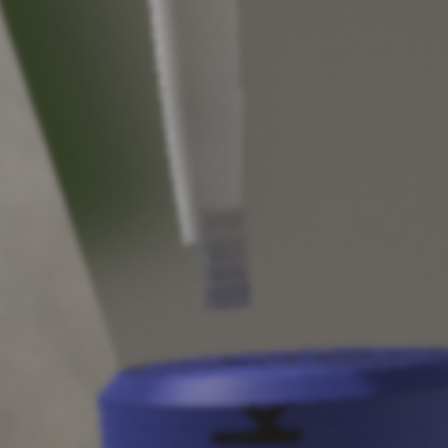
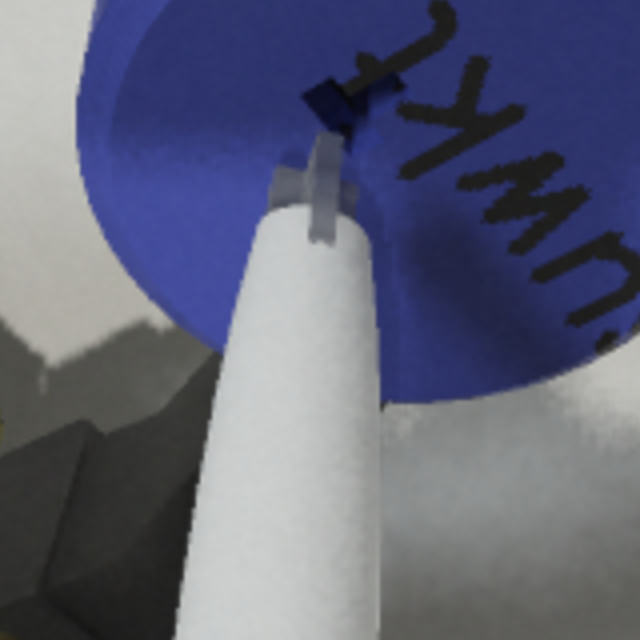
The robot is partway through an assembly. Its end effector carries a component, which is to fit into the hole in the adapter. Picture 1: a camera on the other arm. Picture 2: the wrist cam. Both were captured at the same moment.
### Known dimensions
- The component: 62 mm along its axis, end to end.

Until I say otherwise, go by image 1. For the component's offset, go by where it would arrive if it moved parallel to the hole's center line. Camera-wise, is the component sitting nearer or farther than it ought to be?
nearer
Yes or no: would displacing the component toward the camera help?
No
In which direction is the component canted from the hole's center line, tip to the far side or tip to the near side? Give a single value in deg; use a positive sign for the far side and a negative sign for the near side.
1
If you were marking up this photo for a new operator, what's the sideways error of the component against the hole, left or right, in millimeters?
Left, 1 mm
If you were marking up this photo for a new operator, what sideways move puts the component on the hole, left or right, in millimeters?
Right, 1 mm
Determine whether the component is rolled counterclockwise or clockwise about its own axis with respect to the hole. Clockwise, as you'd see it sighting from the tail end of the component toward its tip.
counterclockwise
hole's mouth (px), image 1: x=238, y=363
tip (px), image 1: x=218, y=308
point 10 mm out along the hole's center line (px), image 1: x=230, y=256
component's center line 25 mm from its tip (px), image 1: x=195, y=23
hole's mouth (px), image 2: x=364, y=105
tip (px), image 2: x=320, y=164
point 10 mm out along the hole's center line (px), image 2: x=361, y=222
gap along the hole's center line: 5 mm
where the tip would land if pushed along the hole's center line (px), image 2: x=323, y=104
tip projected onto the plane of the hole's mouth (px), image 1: x=222, y=365
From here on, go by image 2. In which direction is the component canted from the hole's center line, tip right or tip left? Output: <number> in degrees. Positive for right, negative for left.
1
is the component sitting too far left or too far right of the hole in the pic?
too far left
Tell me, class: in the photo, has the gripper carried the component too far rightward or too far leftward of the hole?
It has carried it too far leftward.
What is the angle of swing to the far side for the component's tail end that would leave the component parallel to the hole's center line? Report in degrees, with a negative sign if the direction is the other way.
0
